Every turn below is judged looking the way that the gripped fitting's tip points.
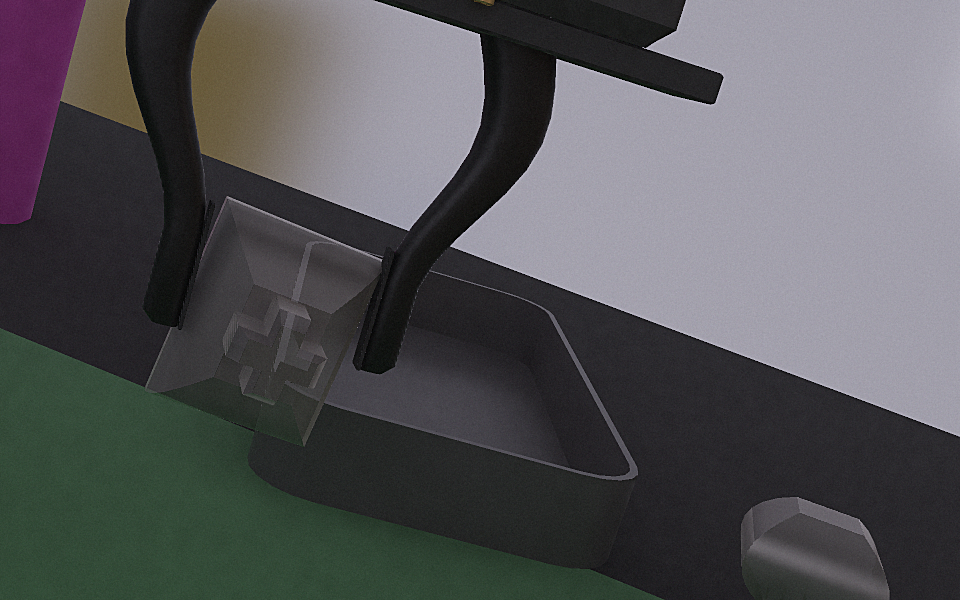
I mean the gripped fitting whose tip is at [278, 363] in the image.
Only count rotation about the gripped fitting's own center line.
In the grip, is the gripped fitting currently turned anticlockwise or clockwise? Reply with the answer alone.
Anticlockwise
